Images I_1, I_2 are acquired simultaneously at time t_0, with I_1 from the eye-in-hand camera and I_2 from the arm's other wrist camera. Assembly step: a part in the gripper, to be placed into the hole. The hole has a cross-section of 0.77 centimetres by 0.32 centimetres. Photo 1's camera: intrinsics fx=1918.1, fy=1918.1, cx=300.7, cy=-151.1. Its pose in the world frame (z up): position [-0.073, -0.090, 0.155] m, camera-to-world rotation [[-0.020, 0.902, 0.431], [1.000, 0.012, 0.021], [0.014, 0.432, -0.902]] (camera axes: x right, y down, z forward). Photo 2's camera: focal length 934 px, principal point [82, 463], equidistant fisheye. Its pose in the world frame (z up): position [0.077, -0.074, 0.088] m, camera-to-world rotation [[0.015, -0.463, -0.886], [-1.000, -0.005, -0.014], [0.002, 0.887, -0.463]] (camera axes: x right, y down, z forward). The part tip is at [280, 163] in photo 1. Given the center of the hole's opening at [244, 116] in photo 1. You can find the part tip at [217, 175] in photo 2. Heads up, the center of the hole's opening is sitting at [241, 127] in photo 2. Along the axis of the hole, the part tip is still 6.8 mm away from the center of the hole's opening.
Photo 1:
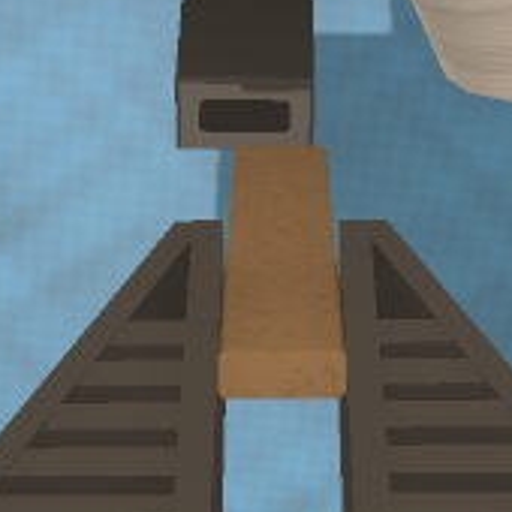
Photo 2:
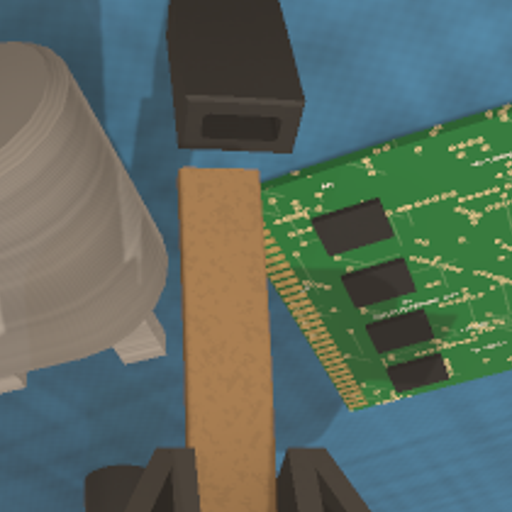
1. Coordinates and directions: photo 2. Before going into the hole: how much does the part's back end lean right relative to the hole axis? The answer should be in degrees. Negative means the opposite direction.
-4

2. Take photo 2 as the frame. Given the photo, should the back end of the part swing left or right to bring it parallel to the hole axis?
Right

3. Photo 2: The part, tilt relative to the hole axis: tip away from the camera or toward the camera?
Toward

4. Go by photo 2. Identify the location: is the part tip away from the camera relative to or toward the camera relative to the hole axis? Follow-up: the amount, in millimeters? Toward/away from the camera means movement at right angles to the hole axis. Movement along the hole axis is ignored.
Toward, 0.7 mm

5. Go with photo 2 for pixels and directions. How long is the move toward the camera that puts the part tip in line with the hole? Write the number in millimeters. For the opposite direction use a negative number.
-0.7
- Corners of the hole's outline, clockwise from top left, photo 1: [198, 99], [291, 100], [290, 132], [198, 131]
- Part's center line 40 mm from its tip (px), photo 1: [281, 351]
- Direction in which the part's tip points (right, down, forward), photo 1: [-0.01, -0.12, 0.99]
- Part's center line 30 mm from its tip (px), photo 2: [231, 501]
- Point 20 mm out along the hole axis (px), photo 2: [266, 287]
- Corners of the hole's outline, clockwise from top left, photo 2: [203, 113], [282, 117], [277, 141], [199, 137]
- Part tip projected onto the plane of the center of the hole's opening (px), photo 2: [211, 126]
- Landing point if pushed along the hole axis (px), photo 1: [279, 116]

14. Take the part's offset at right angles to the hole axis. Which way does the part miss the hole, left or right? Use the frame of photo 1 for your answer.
right

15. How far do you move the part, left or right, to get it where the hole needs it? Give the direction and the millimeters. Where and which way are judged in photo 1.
2.9 mm left
